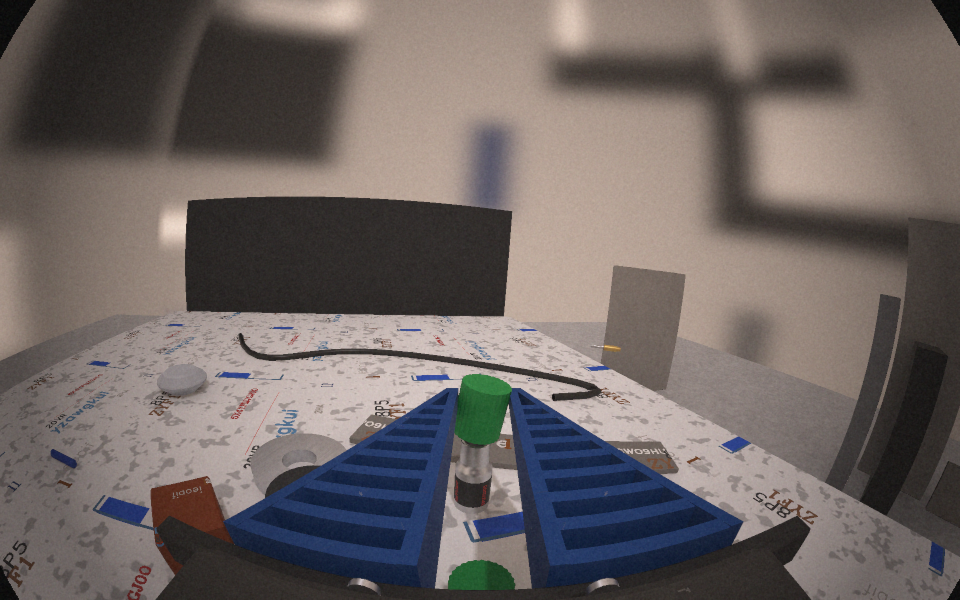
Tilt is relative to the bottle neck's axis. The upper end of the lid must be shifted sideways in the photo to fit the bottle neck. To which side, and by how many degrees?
Left, 8°
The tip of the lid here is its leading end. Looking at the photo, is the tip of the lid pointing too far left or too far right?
It's pointing too far left.
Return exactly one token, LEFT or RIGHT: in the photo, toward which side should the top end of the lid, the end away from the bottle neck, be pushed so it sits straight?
LEFT
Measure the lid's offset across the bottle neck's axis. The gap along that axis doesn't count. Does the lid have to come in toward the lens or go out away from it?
out
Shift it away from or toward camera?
Away
